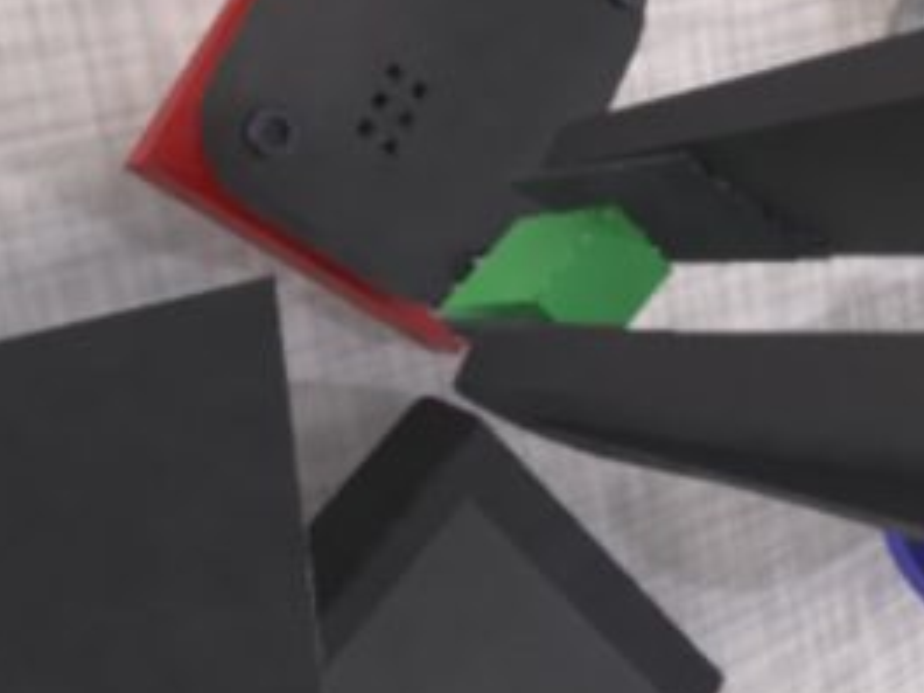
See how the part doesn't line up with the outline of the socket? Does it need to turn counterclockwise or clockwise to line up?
counterclockwise

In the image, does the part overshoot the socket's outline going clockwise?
Yes.

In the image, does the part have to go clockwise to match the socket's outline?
No.

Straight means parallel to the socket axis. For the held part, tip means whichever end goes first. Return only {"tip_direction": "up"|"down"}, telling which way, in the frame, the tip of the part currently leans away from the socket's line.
{"tip_direction": "down"}

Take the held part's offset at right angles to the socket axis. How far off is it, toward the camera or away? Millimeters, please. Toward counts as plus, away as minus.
-1 mm

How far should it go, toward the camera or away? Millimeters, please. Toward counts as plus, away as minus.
+1 mm

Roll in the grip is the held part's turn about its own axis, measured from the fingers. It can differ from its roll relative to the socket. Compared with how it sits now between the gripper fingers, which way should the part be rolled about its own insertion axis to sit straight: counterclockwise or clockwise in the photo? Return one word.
counterclockwise

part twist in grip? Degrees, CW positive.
+19°

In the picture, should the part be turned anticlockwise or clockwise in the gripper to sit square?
anticlockwise

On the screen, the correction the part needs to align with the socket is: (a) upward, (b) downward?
(a) upward

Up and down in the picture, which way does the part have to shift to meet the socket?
Up

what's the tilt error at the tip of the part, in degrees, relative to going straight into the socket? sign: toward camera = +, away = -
-6°

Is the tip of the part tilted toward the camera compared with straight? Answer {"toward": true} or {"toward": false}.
{"toward": false}
